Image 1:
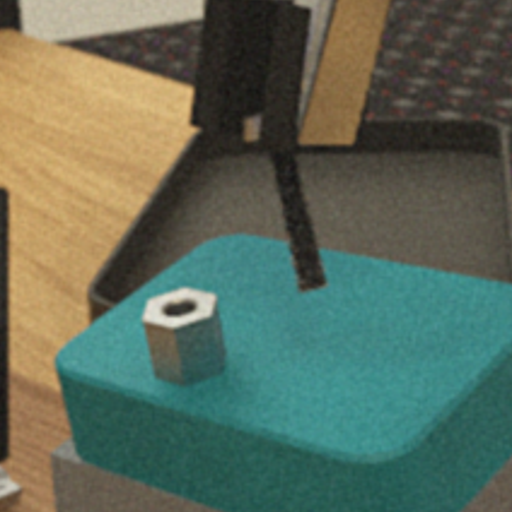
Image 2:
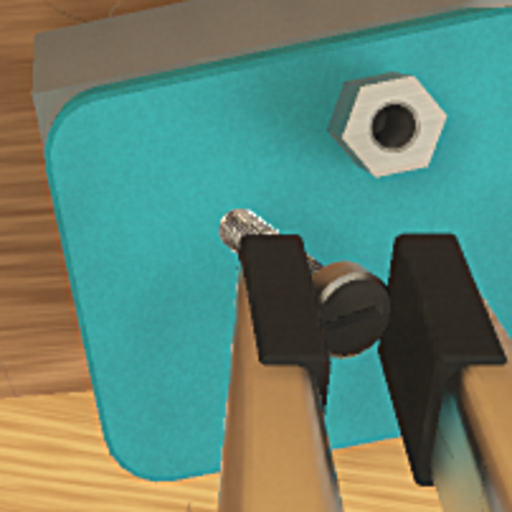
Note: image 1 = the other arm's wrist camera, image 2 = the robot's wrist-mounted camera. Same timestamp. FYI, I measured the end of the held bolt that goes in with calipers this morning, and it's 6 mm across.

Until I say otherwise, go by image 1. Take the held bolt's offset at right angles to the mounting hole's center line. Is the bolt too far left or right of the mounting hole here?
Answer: right

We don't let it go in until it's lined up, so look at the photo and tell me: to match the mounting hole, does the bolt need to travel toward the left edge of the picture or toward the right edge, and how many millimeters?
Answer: Toward the left edge, 25 mm

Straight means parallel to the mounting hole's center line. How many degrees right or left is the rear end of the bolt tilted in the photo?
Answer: 3° left.

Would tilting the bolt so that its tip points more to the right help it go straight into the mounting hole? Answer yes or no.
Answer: no

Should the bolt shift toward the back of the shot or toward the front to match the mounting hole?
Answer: Toward the back

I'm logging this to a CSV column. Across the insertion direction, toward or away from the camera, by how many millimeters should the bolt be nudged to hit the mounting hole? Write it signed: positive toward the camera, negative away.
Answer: -10

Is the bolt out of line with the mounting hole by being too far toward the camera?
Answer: Yes

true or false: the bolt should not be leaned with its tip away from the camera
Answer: false
